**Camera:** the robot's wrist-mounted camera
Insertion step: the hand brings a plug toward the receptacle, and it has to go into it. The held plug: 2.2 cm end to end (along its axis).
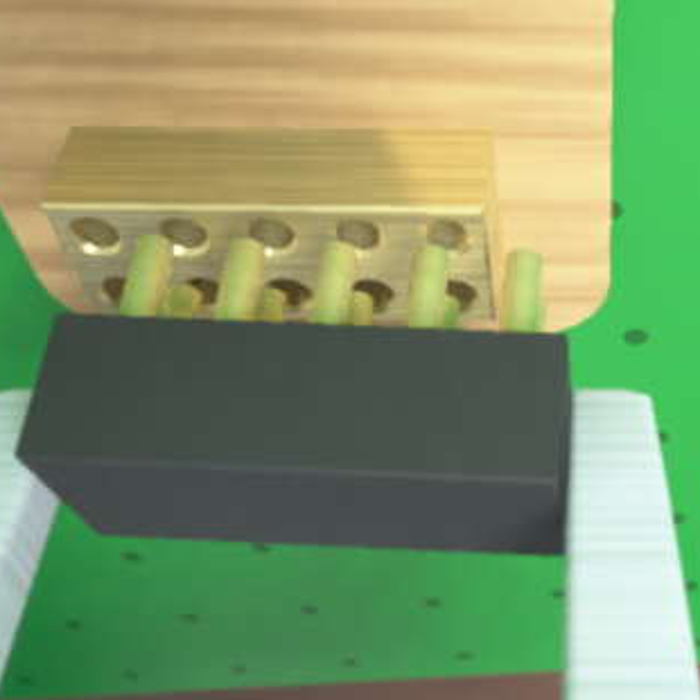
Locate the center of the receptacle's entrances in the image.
(279, 267)
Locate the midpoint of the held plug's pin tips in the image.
(348, 276)
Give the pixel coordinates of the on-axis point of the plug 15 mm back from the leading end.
(322, 428)
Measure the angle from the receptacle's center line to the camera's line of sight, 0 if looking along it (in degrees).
50
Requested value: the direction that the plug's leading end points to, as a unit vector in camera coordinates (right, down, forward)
[0.05, -0.89, 0.46]
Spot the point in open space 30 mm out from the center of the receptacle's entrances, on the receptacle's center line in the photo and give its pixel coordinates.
(213, 549)
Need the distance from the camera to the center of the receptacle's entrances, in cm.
11.8 cm
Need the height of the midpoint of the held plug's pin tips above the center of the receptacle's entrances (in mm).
4.1
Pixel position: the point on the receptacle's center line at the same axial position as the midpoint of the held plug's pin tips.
(271, 301)
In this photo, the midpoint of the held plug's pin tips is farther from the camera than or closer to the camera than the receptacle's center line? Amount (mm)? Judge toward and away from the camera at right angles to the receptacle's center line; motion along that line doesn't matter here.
5.7 mm closer
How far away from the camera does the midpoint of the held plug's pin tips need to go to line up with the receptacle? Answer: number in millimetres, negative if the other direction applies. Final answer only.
+5.7
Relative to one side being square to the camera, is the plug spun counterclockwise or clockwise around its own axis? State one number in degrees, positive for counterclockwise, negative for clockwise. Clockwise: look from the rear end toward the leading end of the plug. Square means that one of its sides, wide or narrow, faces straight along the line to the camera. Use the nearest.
+16
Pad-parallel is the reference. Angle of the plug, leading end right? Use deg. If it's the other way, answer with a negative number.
+3
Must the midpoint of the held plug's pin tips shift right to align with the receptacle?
no
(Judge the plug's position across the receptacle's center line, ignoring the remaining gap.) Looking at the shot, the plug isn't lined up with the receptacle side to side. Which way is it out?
Right
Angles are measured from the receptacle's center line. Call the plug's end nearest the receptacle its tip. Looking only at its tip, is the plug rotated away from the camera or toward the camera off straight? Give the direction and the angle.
Toward the camera, 10°
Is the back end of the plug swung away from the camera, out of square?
Yes
